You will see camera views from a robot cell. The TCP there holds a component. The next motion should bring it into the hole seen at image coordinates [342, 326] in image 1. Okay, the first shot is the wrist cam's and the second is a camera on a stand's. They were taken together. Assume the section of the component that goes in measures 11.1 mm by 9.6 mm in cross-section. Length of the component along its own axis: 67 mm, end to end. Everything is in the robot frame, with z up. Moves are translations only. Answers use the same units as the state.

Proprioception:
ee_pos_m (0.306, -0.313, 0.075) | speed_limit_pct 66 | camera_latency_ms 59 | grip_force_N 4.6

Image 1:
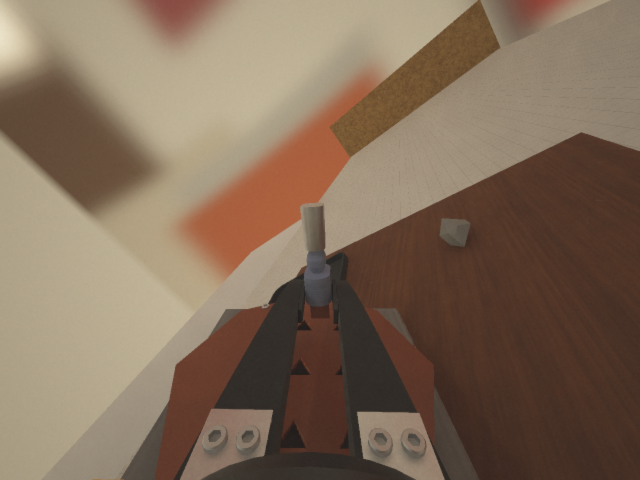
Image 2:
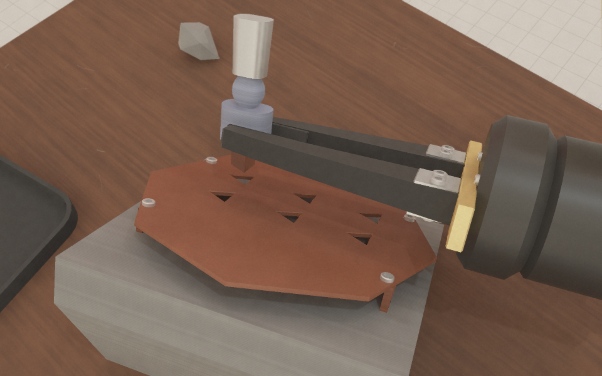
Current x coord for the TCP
0.306 m
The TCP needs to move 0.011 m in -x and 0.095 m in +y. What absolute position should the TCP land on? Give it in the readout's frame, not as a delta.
(0.295, -0.218, 0.075)
